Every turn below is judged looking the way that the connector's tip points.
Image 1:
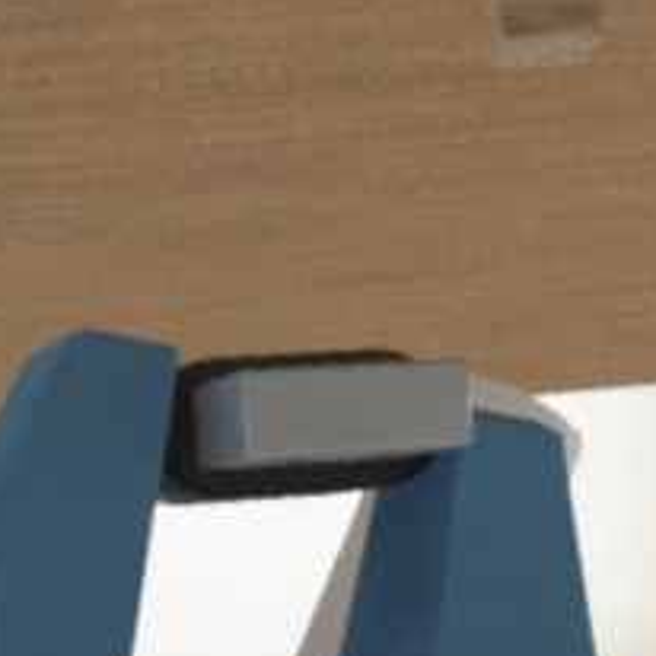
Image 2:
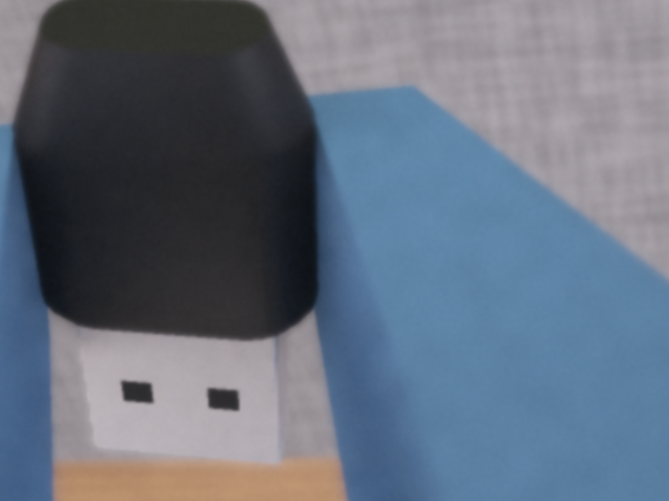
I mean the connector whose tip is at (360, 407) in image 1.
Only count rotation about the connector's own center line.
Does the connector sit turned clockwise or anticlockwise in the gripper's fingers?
Clockwise
